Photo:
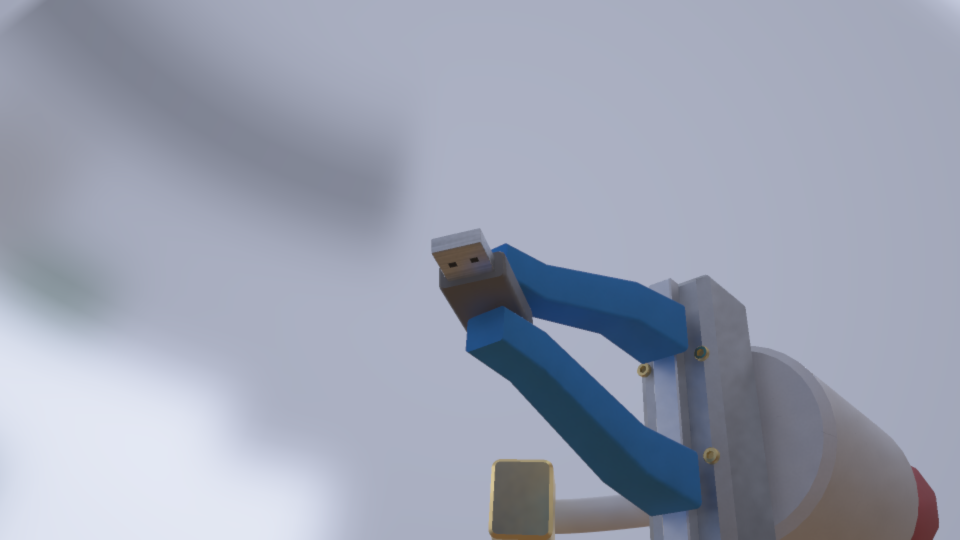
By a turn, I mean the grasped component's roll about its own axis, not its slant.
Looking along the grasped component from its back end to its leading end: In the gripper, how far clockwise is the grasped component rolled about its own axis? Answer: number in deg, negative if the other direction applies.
7
